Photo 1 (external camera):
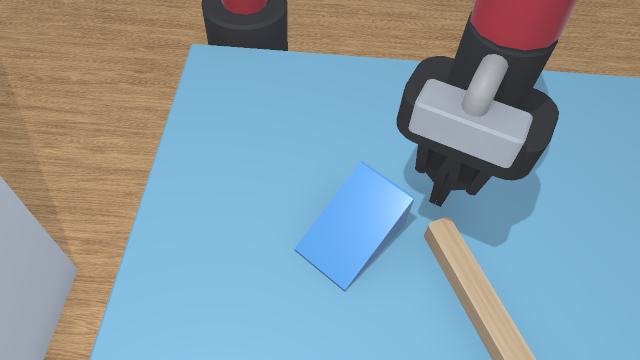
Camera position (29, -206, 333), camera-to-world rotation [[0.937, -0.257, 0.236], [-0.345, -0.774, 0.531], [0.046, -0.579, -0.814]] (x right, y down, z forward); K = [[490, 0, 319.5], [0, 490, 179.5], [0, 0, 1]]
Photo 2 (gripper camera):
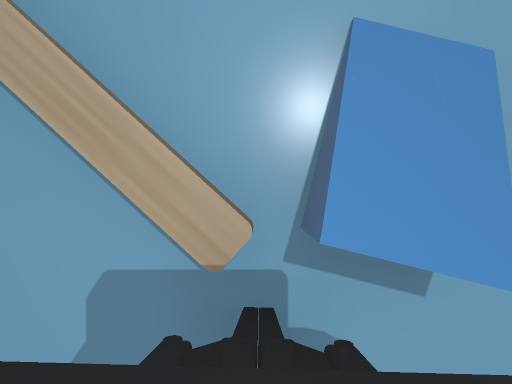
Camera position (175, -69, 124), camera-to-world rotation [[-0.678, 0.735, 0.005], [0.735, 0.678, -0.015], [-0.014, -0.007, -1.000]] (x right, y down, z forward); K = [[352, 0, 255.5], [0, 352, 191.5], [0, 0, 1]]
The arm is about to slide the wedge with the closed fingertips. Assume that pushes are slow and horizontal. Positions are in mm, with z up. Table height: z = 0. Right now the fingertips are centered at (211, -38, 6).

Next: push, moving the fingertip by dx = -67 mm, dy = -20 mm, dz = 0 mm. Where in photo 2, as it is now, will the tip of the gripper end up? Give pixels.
(350, 150)

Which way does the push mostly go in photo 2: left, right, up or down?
up

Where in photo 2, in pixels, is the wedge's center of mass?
(402, 167)

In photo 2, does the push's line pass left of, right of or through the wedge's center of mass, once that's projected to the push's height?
Left of it

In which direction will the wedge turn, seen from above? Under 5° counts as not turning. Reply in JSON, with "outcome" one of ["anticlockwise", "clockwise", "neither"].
{"outcome": "clockwise"}
